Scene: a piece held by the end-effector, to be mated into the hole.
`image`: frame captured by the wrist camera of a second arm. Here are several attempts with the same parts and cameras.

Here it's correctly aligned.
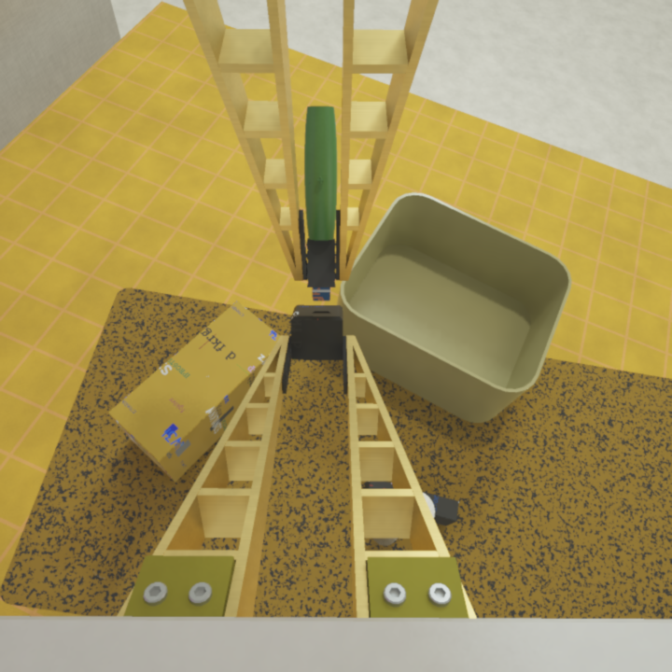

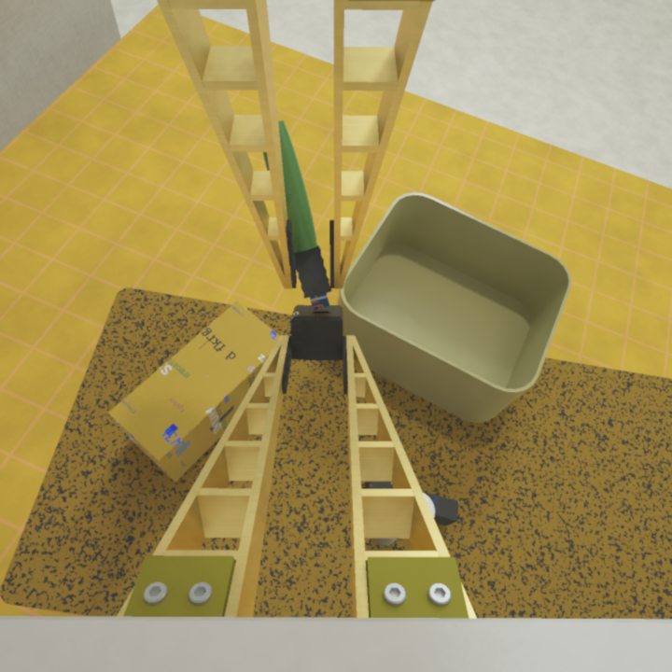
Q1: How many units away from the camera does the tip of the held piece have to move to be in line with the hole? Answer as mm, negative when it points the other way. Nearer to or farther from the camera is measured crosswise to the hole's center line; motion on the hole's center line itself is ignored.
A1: -1.3
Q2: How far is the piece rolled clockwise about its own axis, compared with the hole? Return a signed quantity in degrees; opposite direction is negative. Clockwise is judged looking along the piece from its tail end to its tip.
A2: 0.0
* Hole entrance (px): (321, 312)
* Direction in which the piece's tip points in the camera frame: [0.25, 0.92, 0.32]

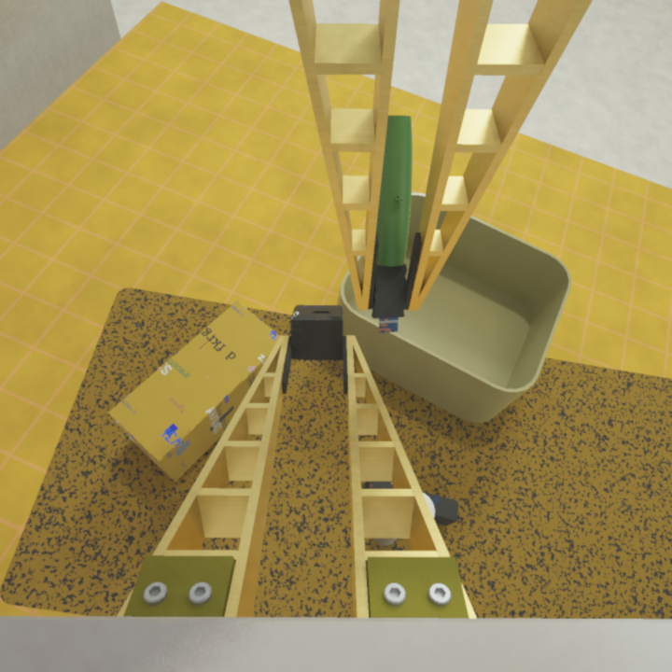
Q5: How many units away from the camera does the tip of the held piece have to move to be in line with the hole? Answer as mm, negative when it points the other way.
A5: +21.3
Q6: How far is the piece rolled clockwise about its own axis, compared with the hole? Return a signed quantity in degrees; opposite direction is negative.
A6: -12.2
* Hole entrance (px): (321, 312)
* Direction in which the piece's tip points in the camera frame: [0.00, 0.95, 0.32]

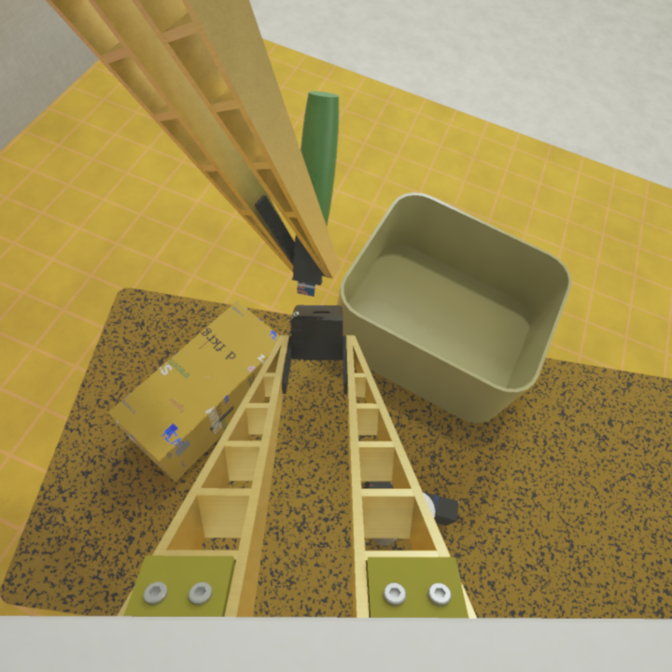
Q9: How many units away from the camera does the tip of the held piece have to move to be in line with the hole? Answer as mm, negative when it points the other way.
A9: +5.4
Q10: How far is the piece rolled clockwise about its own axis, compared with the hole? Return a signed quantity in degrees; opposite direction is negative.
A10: +10.7
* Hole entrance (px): (321, 312)
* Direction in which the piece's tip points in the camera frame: [-0.11, 0.82, 0.56]

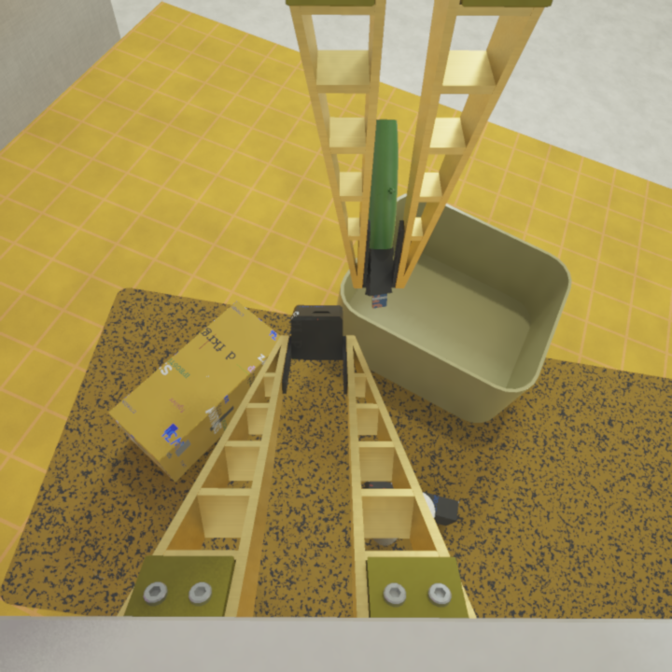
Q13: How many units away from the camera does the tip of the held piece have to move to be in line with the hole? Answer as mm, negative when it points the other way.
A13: -4.3
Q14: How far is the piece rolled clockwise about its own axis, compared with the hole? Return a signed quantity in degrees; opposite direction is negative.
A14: -30.6
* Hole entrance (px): (321, 312)
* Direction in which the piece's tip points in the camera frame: [0.00, 0.95, 0.32]

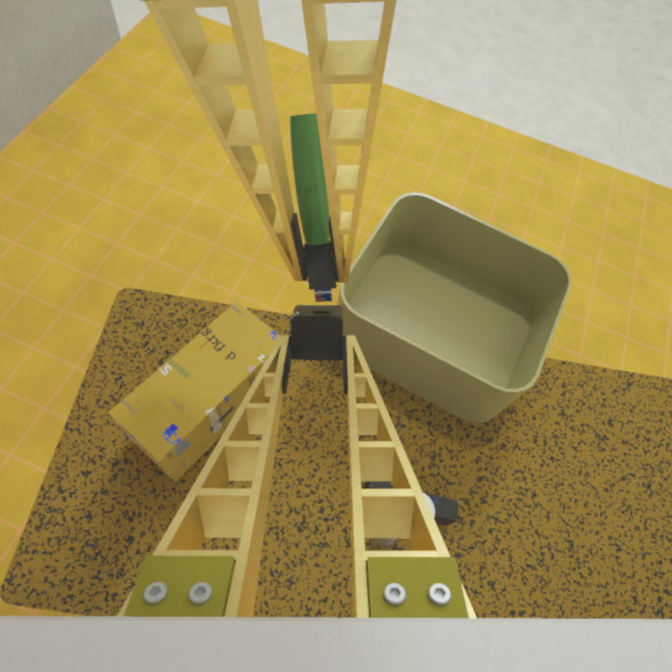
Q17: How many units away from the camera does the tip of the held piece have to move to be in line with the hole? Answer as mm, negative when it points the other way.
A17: -5.1
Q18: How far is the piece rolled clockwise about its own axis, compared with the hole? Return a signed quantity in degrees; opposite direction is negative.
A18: +7.4
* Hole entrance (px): (321, 312)
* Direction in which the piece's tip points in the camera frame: [0.10, 0.92, 0.38]

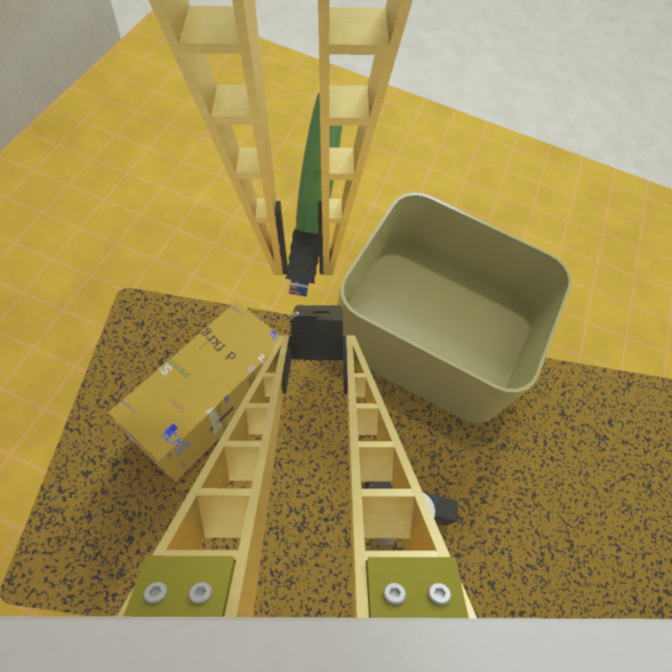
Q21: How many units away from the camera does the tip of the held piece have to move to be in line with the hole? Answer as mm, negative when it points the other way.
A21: +6.6
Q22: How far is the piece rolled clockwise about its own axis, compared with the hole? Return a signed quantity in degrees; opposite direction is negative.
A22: -0.5
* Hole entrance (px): (321, 312)
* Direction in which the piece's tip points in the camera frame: [-0.18, 0.94, 0.28]

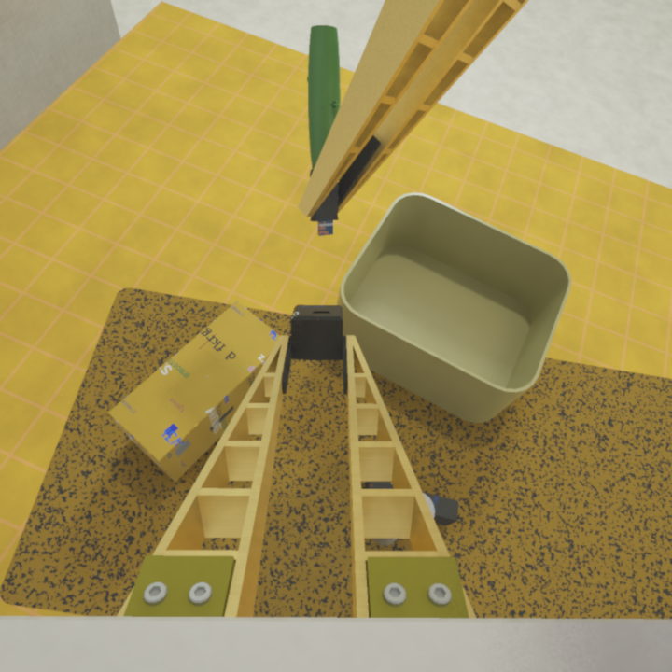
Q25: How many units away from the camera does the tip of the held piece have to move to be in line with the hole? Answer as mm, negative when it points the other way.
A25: -3.1
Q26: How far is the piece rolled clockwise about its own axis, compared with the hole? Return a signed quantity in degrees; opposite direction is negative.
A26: -39.5
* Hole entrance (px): (321, 312)
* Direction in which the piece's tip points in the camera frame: [0.00, 0.95, 0.32]
